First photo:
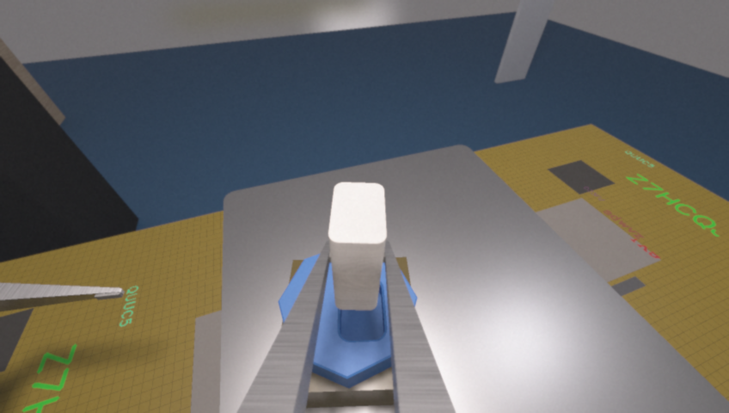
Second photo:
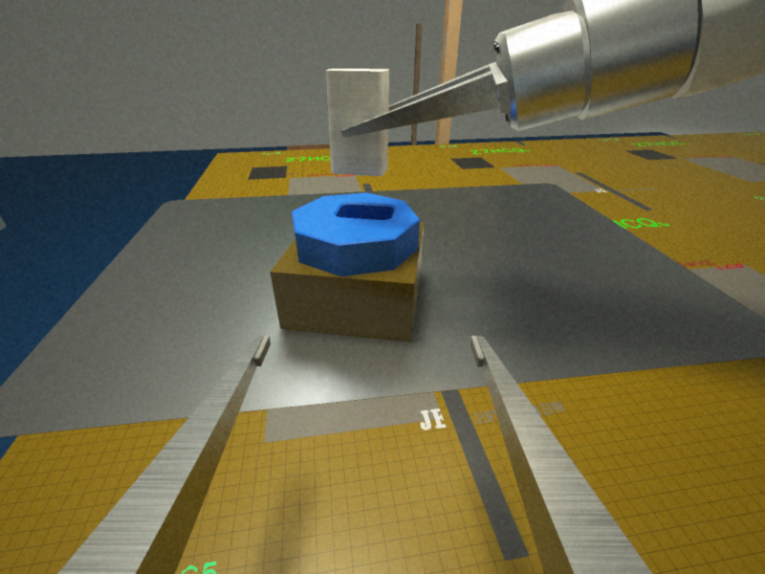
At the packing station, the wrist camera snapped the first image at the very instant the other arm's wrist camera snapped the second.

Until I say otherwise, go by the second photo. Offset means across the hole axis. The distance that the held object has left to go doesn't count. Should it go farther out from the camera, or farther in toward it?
Farther out from the camera, 2.3 mm.

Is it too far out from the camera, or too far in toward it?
Too far in toward the camera, 2.3 mm.

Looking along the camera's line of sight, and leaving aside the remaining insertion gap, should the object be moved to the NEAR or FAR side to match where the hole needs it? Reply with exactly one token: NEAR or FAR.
FAR

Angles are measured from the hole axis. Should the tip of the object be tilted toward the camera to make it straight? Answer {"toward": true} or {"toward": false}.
{"toward": false}

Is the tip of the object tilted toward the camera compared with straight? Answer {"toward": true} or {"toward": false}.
{"toward": true}

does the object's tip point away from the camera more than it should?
no

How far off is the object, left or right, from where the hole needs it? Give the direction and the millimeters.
3.6 mm left

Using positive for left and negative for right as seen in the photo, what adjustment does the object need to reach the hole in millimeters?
-3.6 mm
